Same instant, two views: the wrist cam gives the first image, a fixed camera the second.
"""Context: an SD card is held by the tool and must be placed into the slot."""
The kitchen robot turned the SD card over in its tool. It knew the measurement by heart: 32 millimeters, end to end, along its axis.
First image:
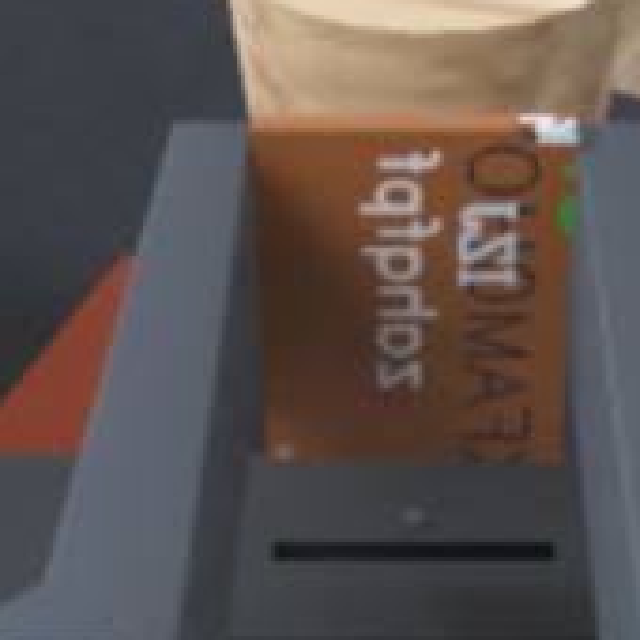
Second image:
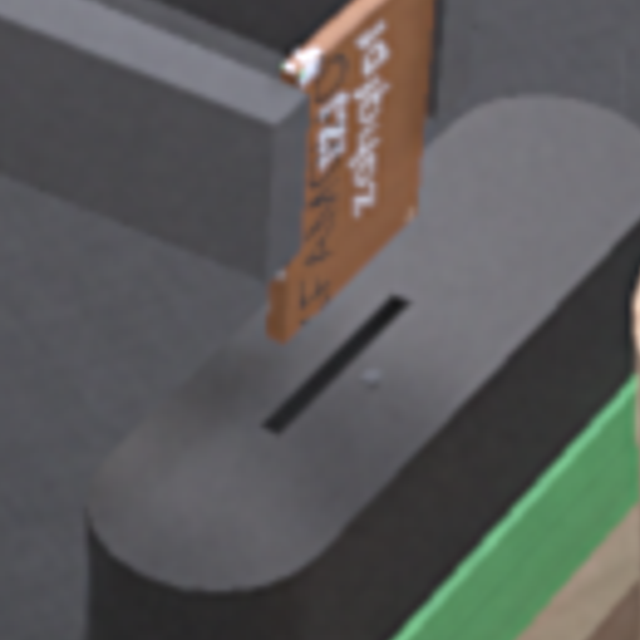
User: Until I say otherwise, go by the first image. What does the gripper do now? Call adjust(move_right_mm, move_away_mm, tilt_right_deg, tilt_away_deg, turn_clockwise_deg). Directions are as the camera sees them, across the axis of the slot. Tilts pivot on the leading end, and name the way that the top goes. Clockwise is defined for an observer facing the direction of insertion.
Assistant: adjust(0.0, 0.0, 0, 0, 0)

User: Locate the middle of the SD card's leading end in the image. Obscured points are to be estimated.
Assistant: [414, 454]

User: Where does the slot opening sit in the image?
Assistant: [414, 551]

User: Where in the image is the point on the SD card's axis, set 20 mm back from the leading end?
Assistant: [414, 254]

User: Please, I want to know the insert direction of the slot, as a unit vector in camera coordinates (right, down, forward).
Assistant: [0.00, 0.83, 0.55]

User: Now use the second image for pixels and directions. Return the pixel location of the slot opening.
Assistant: [337, 363]

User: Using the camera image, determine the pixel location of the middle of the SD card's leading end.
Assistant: [342, 276]

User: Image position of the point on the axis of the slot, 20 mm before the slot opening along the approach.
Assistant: [348, 201]

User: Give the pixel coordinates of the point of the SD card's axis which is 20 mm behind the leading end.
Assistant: [354, 110]

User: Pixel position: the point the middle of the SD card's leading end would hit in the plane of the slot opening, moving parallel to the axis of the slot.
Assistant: [336, 363]

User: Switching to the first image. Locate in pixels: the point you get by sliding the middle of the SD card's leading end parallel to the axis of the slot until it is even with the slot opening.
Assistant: [414, 552]
